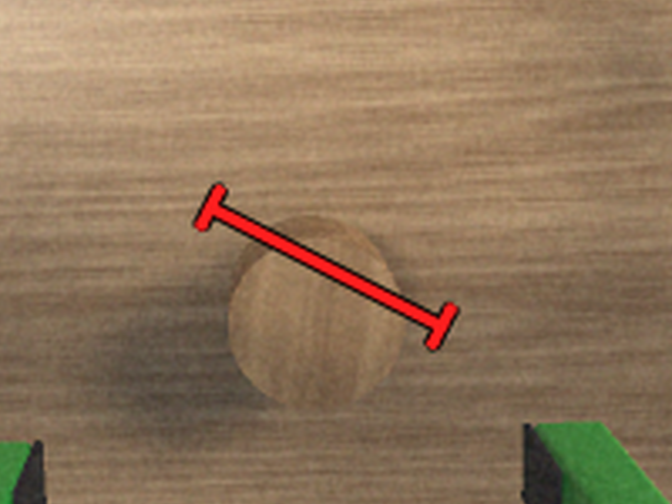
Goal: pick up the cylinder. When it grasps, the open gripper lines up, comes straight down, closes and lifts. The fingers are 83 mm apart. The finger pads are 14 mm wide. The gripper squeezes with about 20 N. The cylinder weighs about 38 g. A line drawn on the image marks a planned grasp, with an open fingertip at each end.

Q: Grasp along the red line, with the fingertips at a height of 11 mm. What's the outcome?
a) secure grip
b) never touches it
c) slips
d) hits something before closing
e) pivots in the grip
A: a
